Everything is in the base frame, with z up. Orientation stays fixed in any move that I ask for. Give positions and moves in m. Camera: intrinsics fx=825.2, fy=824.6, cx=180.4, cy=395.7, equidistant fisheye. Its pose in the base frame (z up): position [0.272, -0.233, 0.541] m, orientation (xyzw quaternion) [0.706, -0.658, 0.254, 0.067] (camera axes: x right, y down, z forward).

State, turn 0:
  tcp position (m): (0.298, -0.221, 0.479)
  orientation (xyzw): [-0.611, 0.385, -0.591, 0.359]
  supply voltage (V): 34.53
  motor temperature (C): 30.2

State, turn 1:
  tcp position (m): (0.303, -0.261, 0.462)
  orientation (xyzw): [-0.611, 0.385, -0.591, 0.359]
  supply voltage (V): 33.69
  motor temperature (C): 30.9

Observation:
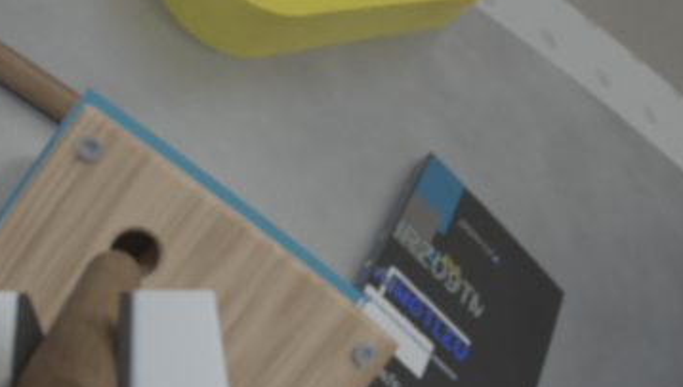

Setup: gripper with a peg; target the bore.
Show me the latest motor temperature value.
30.9 C
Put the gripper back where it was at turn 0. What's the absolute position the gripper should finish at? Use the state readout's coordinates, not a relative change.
(0.298, -0.221, 0.479)
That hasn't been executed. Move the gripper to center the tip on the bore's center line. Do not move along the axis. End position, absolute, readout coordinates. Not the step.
(0.303, -0.265, 0.463)
